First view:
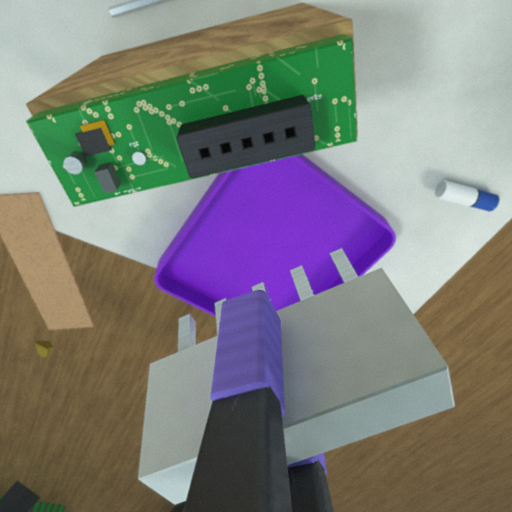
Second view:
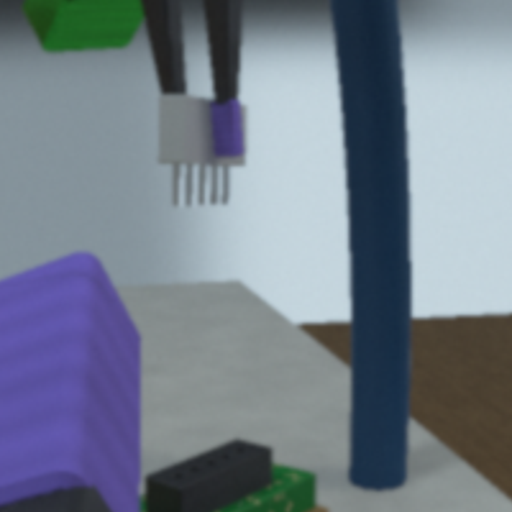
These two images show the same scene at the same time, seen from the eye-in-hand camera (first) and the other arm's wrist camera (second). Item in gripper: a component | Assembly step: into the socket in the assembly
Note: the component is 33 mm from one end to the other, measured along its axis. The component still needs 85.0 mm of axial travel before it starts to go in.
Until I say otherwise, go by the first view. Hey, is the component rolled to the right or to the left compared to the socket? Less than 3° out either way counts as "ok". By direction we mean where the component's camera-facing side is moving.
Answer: left
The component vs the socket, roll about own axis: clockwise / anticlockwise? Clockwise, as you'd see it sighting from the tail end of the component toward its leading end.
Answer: anticlockwise
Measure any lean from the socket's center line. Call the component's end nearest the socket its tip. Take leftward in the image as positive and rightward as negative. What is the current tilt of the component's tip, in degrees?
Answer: 4°
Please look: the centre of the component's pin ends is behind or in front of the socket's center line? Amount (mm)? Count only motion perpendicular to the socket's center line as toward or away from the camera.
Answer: 0.1 mm behind
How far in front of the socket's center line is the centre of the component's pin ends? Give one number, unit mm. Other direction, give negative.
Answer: -0.1
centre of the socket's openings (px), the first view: (247, 143)
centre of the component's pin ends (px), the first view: (259, 288)
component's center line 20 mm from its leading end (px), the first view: (277, 367)
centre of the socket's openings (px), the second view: (210, 461)
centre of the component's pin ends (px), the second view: (203, 205)
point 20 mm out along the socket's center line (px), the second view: (209, 403)
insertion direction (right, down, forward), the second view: [0.04, 0.97, 0.24]
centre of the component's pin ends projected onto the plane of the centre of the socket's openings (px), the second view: (208, 462)
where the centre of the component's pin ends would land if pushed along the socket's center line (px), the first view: (244, 143)
